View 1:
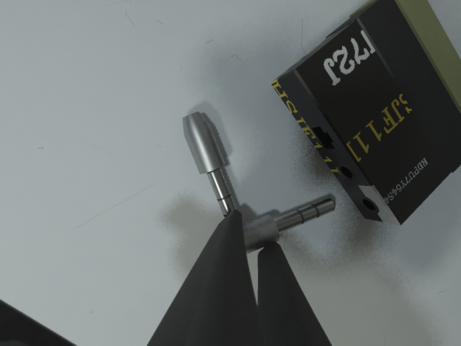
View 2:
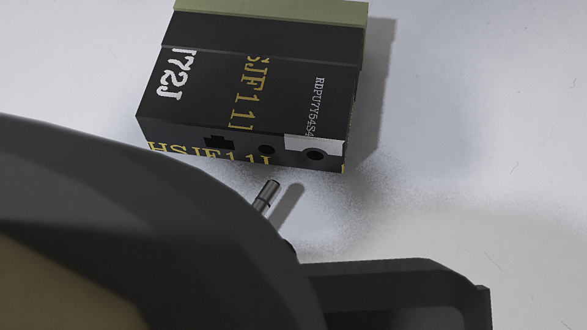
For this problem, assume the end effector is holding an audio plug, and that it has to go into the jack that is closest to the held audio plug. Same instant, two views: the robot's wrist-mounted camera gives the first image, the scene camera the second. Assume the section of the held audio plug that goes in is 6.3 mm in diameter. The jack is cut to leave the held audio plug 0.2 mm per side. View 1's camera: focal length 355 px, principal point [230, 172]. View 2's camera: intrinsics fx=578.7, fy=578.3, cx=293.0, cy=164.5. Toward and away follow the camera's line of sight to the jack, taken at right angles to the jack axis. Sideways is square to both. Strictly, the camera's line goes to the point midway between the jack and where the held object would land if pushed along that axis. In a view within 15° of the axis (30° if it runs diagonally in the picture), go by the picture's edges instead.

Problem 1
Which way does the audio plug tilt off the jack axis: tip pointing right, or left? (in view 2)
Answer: Right

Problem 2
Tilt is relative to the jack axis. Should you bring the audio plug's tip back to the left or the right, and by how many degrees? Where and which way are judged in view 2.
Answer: The left, 20.2°
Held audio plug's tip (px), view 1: [332, 203]
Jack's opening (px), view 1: [346, 172]
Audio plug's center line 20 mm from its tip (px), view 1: [293, 219]
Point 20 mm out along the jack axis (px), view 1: [315, 201]
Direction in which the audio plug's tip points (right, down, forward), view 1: [0.91, -0.31, 0.27]
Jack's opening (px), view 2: [266, 149]
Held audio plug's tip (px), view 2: [275, 183]
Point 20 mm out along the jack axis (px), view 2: [256, 194]
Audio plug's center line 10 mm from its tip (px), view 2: [261, 204]
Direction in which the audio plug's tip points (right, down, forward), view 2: [0.51, -0.75, 0.42]
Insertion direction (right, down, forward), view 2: [0.17, -0.84, 0.51]
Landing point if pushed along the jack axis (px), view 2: [282, 151]
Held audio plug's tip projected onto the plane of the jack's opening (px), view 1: [353, 183]
